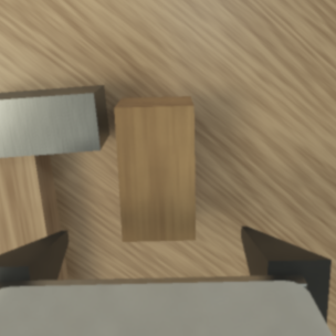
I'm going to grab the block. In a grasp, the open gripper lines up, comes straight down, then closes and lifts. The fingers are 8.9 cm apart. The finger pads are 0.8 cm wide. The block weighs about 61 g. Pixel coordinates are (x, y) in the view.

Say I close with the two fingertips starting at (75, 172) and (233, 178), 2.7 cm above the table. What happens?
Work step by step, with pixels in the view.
Way in: clear.
The fingers overlap it by 0.4 cm from their tips.
Width at the pads: 4.2 cm
Once gripped, the pads press on it head-on.
Weight: about 61 g
Center of mass: (157, 166), 0.1 cm horizontally from the middle of where it's gripped
The pads can hold that.
Answer: It's held firmly, and lifts cleanly.
